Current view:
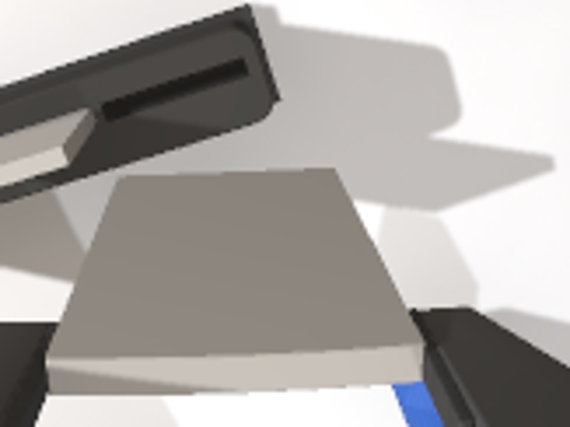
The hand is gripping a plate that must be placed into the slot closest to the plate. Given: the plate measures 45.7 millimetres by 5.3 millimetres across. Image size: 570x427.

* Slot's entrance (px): (174, 90)
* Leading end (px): (226, 184)
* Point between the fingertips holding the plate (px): (234, 330)
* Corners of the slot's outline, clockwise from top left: (100, 103), (243, 56), (249, 76), (106, 122)
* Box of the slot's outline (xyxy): [100, 56, 249, 122]
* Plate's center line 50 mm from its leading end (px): (231, 276)
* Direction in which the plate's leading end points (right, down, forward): [0.04, -0.19, 0.98]
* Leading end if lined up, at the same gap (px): (155, 158)
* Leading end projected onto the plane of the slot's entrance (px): (222, 107)
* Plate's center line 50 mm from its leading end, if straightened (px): (231, 276)
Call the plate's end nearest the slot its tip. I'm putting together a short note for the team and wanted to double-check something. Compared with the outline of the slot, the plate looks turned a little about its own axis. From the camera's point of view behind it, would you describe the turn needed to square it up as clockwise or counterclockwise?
Counterclockwise
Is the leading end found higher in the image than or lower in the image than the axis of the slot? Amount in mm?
Lower, 5.5 mm
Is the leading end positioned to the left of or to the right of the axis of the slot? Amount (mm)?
Right, 15.0 mm
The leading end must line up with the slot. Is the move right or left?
Left
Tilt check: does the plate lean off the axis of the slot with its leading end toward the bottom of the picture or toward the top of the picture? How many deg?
0°
